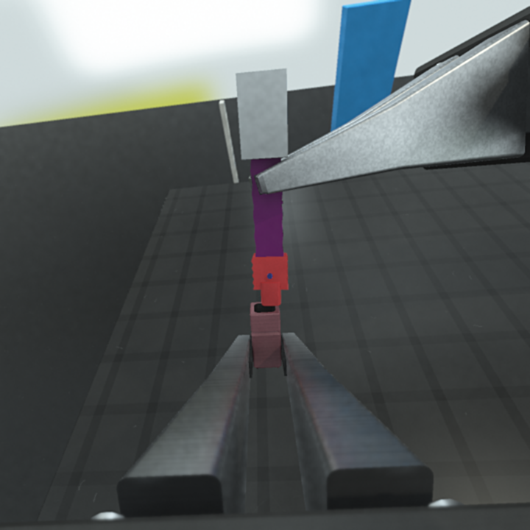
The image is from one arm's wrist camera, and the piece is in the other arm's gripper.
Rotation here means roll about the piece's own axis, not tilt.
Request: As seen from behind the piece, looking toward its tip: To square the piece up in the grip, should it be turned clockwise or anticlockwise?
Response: Anticlockwise

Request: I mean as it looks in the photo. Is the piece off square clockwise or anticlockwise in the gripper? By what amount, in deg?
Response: 18.3° clockwise

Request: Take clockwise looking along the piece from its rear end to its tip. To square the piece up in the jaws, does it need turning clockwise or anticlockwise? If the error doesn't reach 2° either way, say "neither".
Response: Anticlockwise

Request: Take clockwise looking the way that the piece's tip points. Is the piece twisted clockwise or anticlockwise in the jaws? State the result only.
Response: Clockwise
